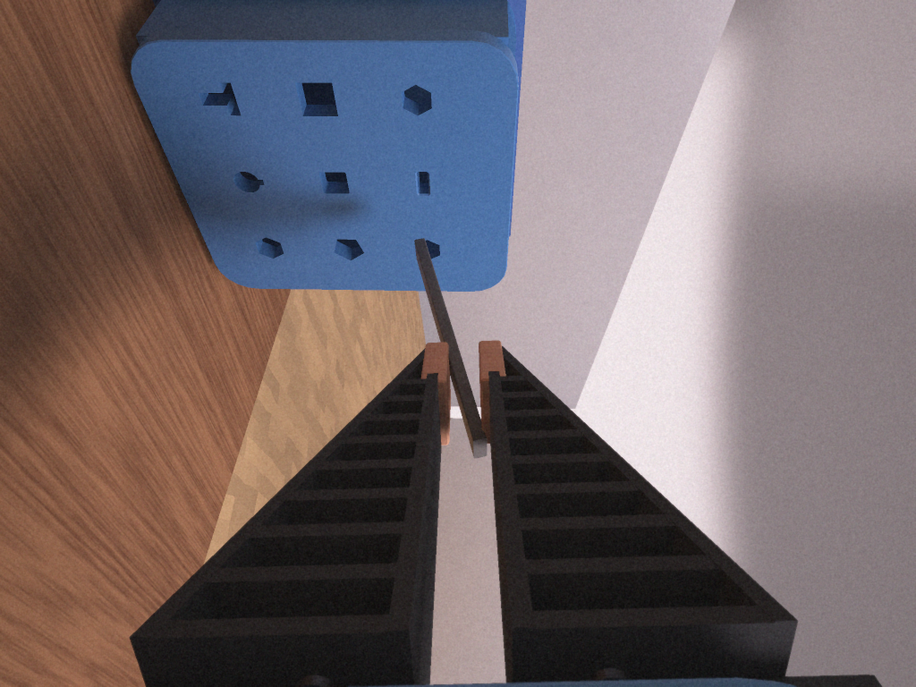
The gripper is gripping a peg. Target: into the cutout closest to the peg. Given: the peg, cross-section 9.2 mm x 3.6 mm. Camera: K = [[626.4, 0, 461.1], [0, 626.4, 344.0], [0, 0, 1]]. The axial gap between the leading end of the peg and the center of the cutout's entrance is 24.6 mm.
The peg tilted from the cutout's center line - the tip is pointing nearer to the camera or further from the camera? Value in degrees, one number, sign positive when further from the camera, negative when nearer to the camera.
4
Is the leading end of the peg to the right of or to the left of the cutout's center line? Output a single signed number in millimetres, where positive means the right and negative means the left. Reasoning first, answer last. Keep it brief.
Tip at (420, 249), cutout at (422, 183)
Gap along the axis ≈ 24.6 mm
Pushed straight in, it lands at (425, 201)
Its miss has a component of 4.3 px to the right
Scale that way ≈ 2.86 px/mm
Offset = 4.3 / 2.86 = 1.5 mm
Answer: 1.5
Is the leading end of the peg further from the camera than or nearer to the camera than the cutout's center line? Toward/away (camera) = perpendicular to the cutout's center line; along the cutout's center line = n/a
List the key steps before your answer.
Tip at (420, 249), cutout at (422, 183)
Gap along the axis ≈ 24.6 mm
Pushed straight in, it lands at (425, 201)
Its miss has a component of 16.8 px further from the camera
Scale that way ≈ 2.27 px/mm
Offset = 16.8 / 2.27 = 7.4 mm
Answer: further
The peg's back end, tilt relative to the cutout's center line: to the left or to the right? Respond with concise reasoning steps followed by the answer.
Tip at (420, 249)
50 mm back along its center line: (455, 365)
If it were straight, that would be at (408, 372)
The difference has a component of 45.6 px to the right
At about 3.54 px/mm, that's 45.6 / 3.54 = 12.9 mm
Its back end leans asin(12.9 / 50) = 15° that way, so its tip points to the left
Answer: right
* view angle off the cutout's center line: 38°
